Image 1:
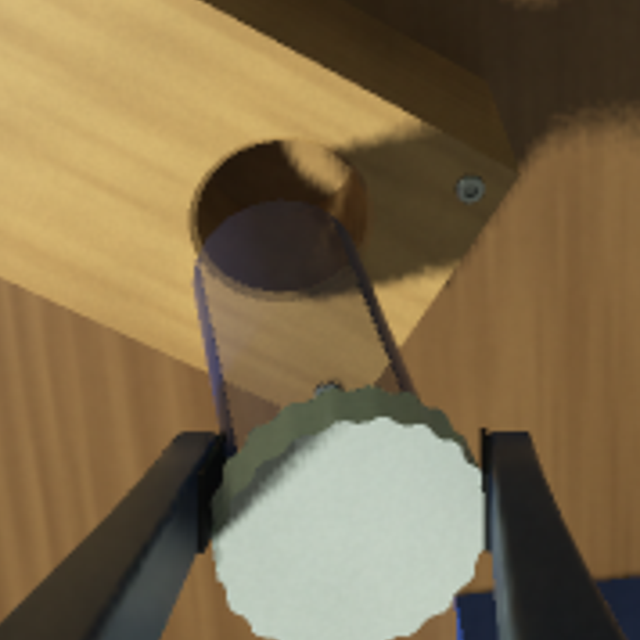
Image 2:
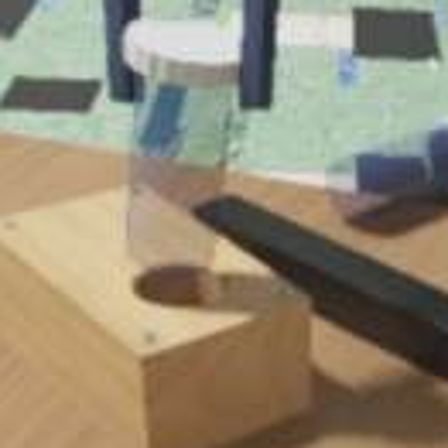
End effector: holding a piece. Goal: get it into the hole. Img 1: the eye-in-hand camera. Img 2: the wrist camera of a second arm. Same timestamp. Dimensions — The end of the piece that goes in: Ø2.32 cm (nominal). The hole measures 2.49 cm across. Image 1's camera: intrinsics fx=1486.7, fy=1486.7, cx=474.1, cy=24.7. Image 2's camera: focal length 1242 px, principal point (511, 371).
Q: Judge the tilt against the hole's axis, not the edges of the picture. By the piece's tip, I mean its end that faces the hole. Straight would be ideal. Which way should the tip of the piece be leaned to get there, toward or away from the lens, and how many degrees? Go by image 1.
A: Toward the lens, 2°
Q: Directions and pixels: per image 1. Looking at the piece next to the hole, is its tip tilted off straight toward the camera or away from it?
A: Its tip is tilted off away from the camera.
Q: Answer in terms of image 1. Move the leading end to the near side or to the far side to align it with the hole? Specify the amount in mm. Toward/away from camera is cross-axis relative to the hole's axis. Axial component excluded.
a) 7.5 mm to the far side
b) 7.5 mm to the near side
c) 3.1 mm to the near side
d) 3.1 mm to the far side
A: c
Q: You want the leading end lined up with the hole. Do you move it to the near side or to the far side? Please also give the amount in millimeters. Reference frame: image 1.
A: near side, 3.1 mm
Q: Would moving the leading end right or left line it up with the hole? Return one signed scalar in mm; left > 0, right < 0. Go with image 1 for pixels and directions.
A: -1.1
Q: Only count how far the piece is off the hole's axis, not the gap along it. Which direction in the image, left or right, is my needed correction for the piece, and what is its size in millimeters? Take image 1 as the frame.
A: Right, 1.1 mm
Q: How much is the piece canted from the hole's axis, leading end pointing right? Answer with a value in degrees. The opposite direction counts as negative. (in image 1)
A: -8
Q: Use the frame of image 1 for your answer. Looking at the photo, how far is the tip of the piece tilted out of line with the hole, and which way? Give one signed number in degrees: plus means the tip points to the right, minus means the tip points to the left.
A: -8°
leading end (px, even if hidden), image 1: (276, 272)
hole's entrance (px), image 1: (282, 221)
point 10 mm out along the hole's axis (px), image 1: (283, 254)
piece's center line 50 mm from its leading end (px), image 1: (340, 485)
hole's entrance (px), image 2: (181, 283)
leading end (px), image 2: (169, 255)
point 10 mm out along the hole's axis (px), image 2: (179, 250)
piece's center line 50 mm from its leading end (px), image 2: (186, 77)
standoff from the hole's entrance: 9.5 mm
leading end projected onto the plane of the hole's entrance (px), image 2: (172, 287)
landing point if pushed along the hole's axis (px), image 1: (275, 240)
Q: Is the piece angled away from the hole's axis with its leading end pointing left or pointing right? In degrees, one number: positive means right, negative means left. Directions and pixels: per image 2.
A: -7
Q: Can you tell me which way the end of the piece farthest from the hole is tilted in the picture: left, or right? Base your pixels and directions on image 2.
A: Right
